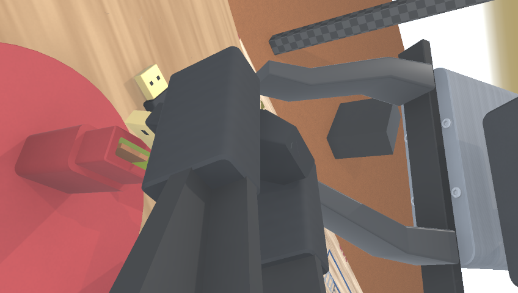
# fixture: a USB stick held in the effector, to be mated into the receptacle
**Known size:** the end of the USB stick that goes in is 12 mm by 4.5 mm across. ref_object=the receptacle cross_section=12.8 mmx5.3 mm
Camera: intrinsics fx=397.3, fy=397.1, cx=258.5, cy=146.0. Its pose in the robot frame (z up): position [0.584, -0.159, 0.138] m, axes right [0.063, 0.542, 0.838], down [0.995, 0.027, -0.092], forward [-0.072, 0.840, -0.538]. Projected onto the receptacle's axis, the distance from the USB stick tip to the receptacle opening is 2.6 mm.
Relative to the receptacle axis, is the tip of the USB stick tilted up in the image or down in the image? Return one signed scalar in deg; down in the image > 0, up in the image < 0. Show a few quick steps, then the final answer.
Tip at (142, 130)
50 mm back along its center line: (298, 152)
If it were straight, that would be at (309, 102)
The difference has a component of 47.6 px down in the image
At about 4.99 px/mm, that's 47.6 / 4.99 = 9.5 mm
Its rear end leans asin(9.5 / 50) = 11° that way, so its tip points up in the image
=> -11

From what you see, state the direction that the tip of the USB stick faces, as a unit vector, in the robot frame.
[-0.20, 0.08, -0.98]

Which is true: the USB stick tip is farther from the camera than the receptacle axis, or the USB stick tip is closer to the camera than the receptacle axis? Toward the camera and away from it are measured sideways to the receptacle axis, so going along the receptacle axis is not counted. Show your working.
Tip at (142, 130), receptacle at (136, 155)
Gap along the axis ≈ 2.6 mm
Pushed straight in, it lands at (136, 131)
Its miss has a component of 4.0 px farther from the camera
Scale that way ≈ 2.89 px/mm
Offset = 4.0 / 2.89 = 1.4 mm
=> farther

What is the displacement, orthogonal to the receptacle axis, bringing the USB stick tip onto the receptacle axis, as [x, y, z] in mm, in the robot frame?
[6.5, -0.4, 0.0]

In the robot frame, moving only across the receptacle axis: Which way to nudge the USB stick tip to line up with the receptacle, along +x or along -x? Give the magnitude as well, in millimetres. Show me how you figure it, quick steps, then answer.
Move down in the image ≈ 6.4 mm, along [0.99, 0.15, 0.00]
Move farther from the camera ≈ -1.4 mm, along [-0.15, 0.99, 0.00]
x: 6.4 × 0.99 + -1.4 × -0.15 = 6.5 mm
=> 6.5 mm +x

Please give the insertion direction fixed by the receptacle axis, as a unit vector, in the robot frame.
[0.00, 0.00, -1.00]

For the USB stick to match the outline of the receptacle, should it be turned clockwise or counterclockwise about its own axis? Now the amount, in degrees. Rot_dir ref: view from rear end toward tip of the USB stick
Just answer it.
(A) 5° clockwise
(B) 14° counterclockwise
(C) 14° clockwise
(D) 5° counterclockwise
B

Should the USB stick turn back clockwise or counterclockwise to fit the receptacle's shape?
counterclockwise

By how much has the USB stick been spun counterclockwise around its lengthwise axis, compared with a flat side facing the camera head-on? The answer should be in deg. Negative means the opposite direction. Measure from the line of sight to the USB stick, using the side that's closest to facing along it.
-33

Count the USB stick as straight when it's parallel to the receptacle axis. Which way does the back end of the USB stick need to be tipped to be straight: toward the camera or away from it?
The back end needs to be tipped away from the camera.
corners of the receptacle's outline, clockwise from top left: (120, 136), (155, 155), (150, 172), (114, 154)
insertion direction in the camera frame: [-0.84, 0.09, 0.54]
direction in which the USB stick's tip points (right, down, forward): [-0.79, -0.11, 0.60]
